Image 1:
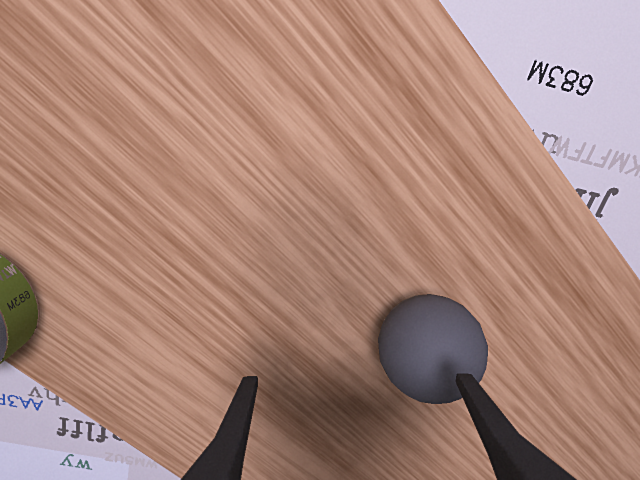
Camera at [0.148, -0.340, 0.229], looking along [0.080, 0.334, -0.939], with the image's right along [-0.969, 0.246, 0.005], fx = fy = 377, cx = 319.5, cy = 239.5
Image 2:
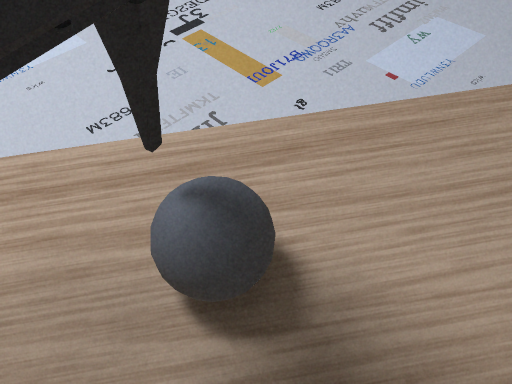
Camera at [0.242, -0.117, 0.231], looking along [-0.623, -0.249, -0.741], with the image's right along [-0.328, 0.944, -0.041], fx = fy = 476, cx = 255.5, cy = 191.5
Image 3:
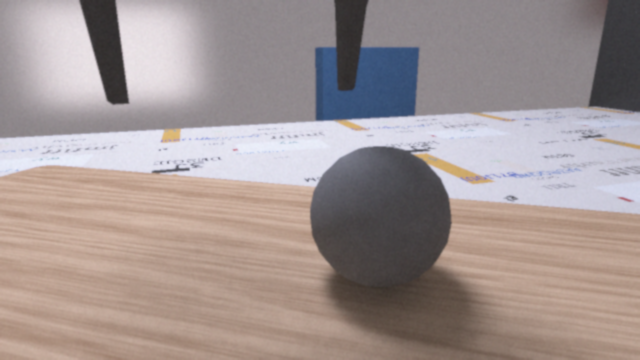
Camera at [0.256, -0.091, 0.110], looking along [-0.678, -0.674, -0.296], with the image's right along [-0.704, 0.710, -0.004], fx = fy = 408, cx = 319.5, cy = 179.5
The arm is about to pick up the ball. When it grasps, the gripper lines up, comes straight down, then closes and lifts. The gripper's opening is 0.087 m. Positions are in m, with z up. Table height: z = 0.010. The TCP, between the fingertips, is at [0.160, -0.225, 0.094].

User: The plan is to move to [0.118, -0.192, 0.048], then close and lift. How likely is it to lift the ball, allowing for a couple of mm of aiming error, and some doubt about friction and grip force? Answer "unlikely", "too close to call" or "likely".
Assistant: likely
